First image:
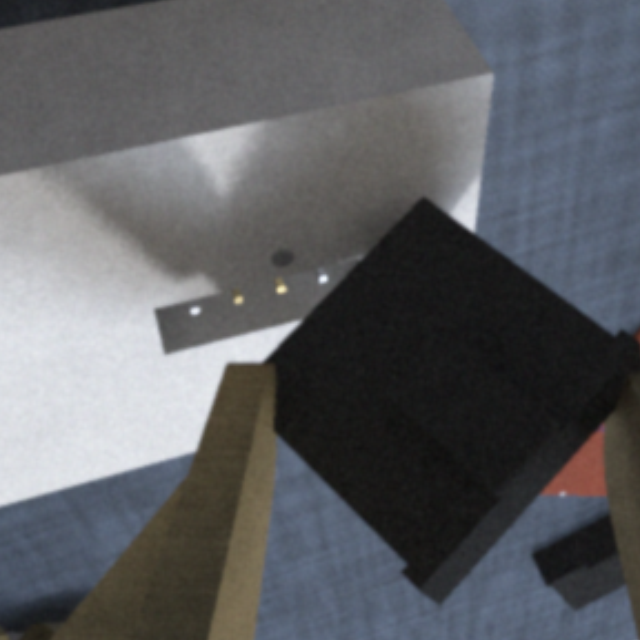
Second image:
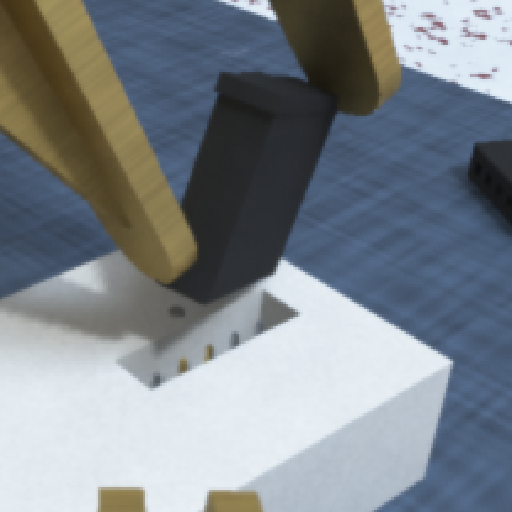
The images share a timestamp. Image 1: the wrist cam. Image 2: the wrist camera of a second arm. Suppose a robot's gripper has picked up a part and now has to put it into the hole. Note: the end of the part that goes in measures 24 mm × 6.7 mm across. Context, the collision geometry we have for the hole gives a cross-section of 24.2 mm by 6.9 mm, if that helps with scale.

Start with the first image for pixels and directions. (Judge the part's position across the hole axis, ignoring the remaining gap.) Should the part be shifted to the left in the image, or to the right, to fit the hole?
It should be shifted to the left.
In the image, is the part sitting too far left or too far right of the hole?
Right
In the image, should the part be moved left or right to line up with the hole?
Left
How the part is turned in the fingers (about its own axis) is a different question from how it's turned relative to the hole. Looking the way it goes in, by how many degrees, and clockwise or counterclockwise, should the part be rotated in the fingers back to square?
It should be rotated 23° clockwise back to square.
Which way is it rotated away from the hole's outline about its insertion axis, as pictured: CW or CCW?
CCW
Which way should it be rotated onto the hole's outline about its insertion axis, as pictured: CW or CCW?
CW
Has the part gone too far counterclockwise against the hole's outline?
Yes
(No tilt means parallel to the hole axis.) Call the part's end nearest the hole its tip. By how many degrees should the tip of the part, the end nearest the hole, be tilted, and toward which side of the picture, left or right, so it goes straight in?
23° to the right
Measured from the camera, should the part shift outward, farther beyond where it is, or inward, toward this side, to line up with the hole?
Outward
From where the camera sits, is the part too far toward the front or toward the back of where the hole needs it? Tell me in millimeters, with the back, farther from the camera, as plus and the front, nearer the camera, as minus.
-2 mm
